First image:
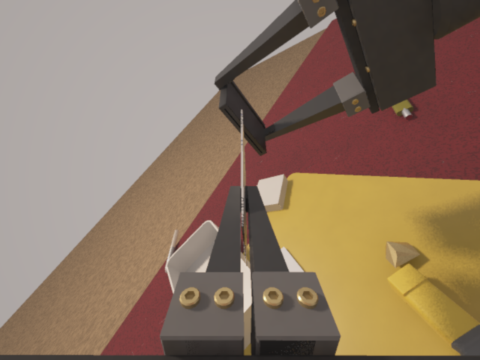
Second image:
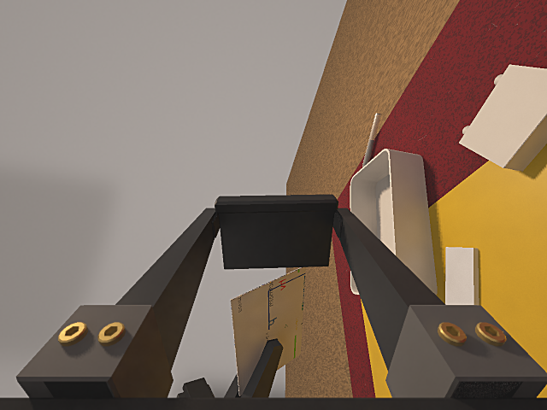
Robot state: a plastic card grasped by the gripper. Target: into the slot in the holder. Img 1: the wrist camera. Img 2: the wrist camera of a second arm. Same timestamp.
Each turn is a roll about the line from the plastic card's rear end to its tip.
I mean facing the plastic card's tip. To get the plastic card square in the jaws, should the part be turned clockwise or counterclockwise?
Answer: counterclockwise
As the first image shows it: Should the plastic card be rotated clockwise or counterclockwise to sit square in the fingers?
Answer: clockwise
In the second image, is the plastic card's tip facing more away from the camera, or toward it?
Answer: toward
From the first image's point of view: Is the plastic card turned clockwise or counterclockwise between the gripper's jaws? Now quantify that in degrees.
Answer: 3 degrees counterclockwise
